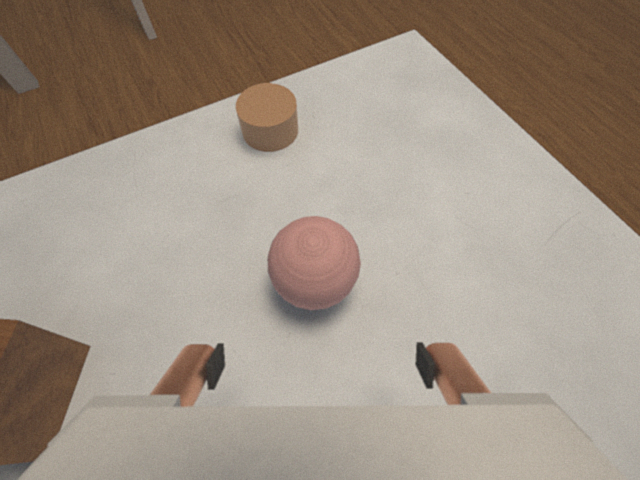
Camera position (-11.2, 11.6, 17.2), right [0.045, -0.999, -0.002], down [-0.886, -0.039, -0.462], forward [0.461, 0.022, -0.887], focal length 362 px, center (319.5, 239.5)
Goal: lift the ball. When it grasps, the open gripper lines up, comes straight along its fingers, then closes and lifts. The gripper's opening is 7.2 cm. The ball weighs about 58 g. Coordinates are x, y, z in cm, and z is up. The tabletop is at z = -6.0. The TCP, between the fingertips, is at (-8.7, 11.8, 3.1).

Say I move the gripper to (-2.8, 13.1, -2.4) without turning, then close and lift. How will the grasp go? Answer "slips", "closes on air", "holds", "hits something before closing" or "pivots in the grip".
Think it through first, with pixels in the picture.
Open fingertips: (240, 267) and (362, 266)
Their height above the table: 3.6 cm
Way in: clear.
The fingers overlap it by 1.9 cm from their tips.
Width at the pads: 5.2 cm
Once gripped, the pads press on it about 25° from head-on.
Weight: about 58 g
Center of mass: (314, 262)
The pads can hold that.
Answer: holds
